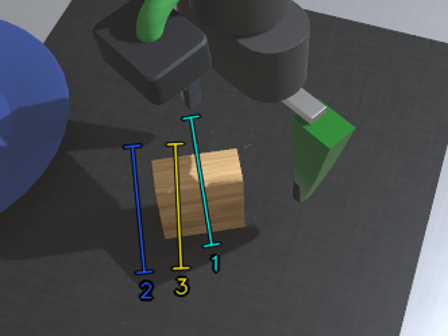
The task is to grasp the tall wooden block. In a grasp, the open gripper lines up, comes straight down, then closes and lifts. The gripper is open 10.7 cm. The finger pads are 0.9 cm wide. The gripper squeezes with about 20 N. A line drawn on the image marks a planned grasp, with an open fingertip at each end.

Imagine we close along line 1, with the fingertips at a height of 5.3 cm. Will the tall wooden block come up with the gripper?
Yes
